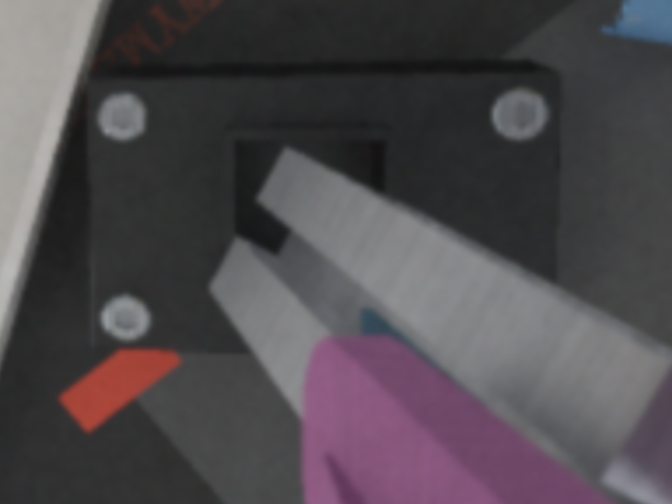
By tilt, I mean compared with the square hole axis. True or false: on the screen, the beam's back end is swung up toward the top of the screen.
True
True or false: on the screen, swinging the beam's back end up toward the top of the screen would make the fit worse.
True
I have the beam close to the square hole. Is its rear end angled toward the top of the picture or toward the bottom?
Top
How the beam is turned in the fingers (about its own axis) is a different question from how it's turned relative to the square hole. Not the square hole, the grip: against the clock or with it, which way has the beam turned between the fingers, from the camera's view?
with
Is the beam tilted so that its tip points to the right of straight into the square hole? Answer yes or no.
no
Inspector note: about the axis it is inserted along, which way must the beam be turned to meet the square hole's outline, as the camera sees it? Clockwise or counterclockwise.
counterclockwise
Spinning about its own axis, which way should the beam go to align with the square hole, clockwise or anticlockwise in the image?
It should go anticlockwise.
